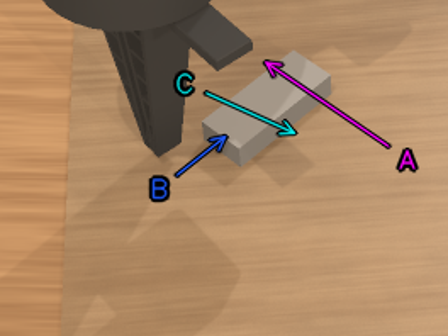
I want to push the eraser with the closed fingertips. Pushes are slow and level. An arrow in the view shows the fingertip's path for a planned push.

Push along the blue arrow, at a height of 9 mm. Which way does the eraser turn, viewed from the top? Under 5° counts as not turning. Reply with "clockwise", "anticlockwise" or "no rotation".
no rotation
